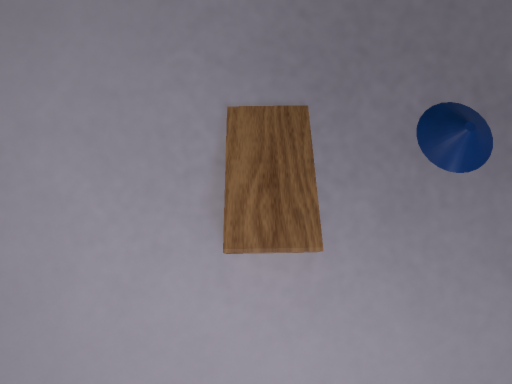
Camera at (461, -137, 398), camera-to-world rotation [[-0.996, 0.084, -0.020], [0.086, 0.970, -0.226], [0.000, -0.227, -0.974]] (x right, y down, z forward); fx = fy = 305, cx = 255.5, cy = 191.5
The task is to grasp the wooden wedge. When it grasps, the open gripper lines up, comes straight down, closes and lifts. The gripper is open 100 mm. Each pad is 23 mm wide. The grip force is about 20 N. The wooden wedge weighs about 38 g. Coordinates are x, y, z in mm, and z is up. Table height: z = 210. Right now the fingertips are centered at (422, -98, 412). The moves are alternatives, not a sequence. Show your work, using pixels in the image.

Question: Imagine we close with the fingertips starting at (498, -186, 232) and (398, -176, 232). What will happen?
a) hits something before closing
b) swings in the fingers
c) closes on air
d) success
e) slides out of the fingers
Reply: Open fingertips: (182, 179) and (359, 181)
Their height above the table: 22 mm
Way in: clear.
Between the pads: nothing. They close 6 mm short of it.
Answer: c

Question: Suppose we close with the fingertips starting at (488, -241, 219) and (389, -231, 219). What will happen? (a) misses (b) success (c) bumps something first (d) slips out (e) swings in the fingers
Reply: Open fingertips: (199, 101) and (353, 103)
Their height above the table: 9 mm
Way in: clear.
Between the pads: nothing. They close 4 mm short of it.
Answer: a

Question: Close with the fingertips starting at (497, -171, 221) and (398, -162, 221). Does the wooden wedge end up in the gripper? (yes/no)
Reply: Open fingertips: (188, 209) and (358, 210)
Their height above the table: 11 mm
Way in: clear.
The fingers overlap it by 8 mm from their tips.
Width at the pads: 54 mm
Once gripped, the pads press on it head-on.
Weight: about 38 g
Center of mass: (270, 192), 11 mm horizontally from the middle of where it's gripped
The pads can hold that.
Answer: yes
